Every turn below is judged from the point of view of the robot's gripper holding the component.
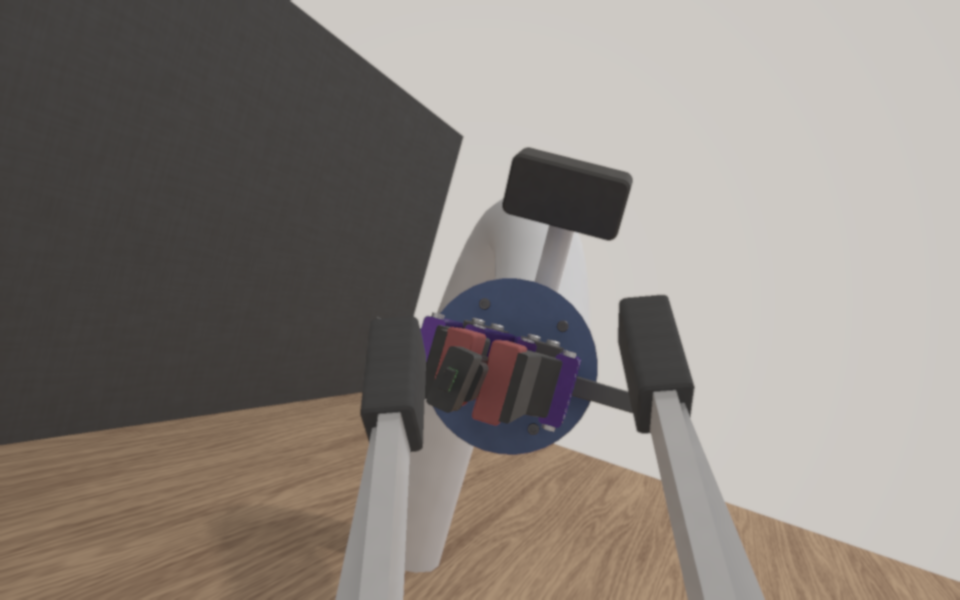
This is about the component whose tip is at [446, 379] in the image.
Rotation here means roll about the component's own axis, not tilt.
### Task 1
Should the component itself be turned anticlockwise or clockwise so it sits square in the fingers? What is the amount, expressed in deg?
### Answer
clockwise, 7°
